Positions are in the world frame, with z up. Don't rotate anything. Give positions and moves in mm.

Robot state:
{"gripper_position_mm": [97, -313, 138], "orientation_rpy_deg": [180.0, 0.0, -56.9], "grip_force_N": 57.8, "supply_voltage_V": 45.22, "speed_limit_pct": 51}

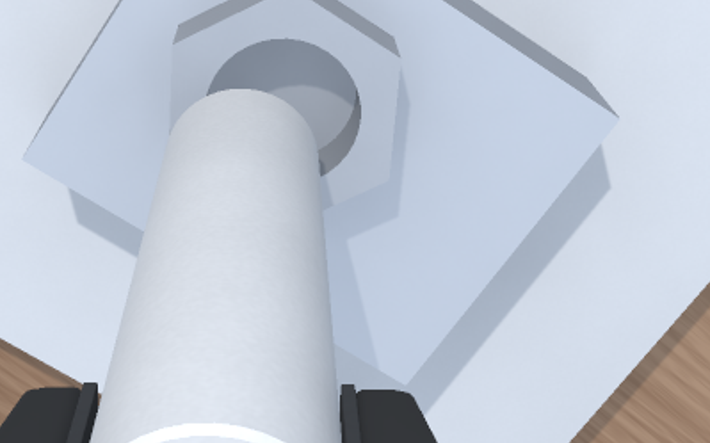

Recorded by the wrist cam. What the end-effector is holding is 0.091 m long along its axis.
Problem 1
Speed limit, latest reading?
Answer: 51%
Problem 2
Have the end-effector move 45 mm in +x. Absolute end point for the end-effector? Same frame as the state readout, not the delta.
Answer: [142, -313, 138]
